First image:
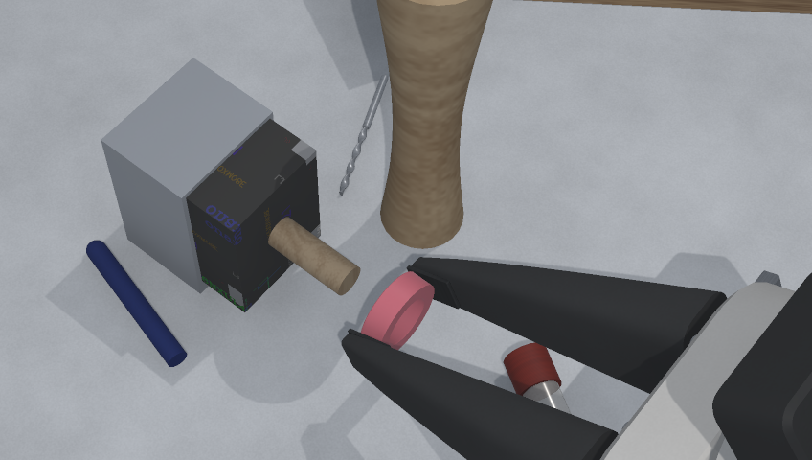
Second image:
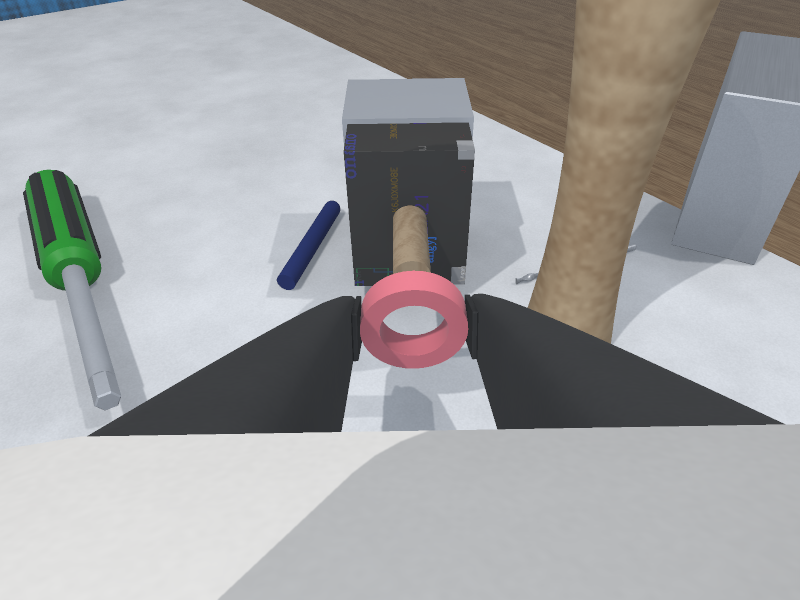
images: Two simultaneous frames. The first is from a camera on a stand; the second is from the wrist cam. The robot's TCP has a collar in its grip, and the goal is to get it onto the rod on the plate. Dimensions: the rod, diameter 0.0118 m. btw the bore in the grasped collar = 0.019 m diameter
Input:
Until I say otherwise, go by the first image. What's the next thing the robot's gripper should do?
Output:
It's lined up and straight, so guide it straight on.
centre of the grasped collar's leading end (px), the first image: (387, 307)
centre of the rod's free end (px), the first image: (349, 281)
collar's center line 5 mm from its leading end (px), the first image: (399, 316)
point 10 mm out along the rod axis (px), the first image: (372, 297)
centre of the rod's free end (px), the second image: (411, 276)
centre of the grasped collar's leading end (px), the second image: (413, 311)
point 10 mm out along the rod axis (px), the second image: (412, 297)
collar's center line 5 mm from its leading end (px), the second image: (413, 323)
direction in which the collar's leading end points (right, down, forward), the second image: [-0.01, -0.66, 0.75]
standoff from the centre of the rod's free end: 16.6 mm
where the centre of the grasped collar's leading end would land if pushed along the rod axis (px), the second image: (411, 275)
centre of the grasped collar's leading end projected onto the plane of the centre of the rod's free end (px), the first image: (349, 280)
